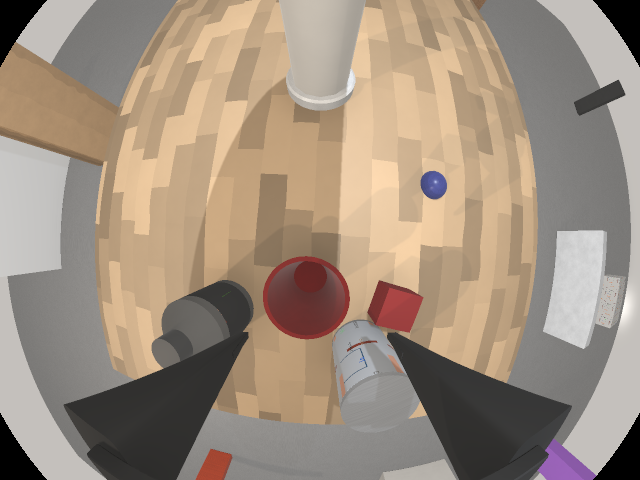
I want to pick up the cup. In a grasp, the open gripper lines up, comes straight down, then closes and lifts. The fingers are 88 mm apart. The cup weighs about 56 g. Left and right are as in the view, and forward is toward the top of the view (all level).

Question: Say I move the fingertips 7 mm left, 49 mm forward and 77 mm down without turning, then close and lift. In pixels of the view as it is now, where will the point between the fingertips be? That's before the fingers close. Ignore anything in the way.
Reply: (309, 251)

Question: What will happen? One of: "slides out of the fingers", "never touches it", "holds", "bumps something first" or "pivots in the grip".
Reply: slides out of the fingers

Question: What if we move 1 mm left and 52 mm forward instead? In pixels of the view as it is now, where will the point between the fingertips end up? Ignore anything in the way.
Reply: (316, 255)

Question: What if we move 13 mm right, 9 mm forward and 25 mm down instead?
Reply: (336, 311)

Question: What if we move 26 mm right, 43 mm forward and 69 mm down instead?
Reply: (347, 257)

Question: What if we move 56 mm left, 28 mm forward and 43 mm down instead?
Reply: (247, 280)
